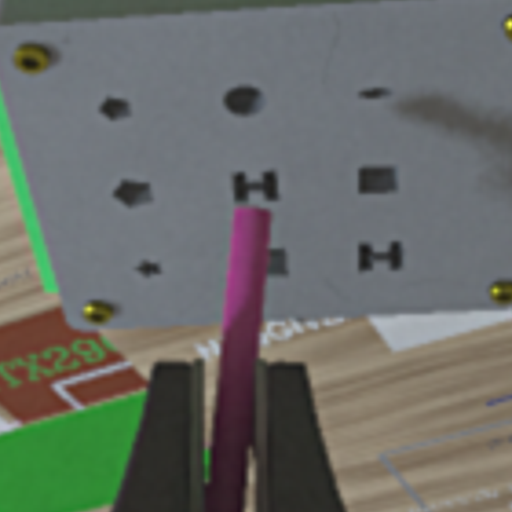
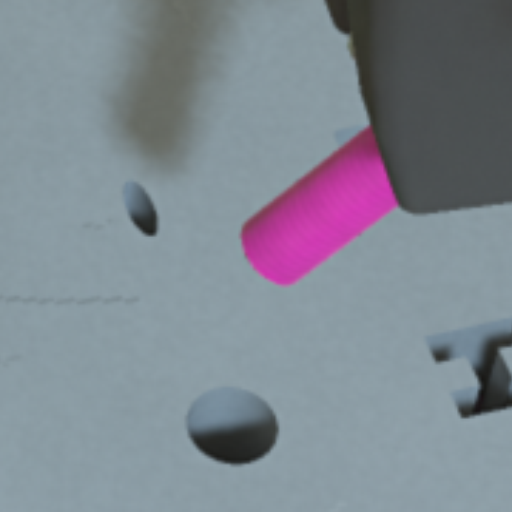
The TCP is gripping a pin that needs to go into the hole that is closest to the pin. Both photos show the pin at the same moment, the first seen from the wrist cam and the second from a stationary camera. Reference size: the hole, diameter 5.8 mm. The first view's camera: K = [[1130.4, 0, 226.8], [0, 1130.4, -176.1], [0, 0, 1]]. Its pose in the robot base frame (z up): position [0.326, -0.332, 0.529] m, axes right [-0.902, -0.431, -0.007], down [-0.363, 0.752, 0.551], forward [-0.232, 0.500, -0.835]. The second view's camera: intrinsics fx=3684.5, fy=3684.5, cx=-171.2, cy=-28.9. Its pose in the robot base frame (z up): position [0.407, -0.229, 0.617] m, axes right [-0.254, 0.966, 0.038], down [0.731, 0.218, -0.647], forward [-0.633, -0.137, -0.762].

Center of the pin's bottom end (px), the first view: x=253, y=208
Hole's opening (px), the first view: x=244, y=101
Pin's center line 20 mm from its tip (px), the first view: x=235, y=392
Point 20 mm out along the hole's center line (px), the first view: x=245, y=228
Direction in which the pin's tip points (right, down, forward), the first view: [0.11, -0.90, 0.43]
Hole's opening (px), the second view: x=232, y=425
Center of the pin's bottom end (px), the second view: x=268, y=253
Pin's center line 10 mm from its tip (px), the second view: x=378, y=169
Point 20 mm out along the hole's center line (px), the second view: x=273, y=236
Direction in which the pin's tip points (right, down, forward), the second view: [-0.56, 0.53, 0.64]
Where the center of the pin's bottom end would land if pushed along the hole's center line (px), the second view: x=233, y=412
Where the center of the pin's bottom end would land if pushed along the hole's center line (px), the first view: x=251, y=102
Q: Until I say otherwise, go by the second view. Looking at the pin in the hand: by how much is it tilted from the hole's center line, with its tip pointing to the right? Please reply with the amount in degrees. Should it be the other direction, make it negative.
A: -31
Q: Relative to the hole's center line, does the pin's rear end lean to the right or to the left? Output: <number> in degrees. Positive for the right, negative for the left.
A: +31
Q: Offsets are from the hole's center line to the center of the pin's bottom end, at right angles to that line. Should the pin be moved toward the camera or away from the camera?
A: toward the camera
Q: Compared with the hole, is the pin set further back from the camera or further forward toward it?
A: Further back
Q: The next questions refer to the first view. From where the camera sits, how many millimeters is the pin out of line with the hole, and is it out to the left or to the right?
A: 1 mm, to the right
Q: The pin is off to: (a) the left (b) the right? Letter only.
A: b
